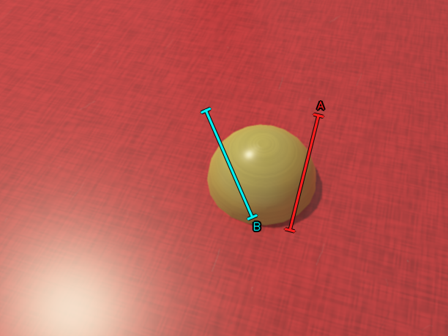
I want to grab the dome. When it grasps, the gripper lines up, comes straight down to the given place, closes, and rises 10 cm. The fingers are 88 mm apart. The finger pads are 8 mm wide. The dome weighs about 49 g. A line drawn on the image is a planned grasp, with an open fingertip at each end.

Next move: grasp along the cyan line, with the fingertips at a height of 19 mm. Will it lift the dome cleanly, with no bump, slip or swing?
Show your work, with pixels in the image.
Open fingertips: [205, 110] and [252, 217]
Way in: clear.
The fingers overlap it by 11 mm from their tips.
They meet a corner or a slope.
That's too steep for friction to hold.
Answer: No.
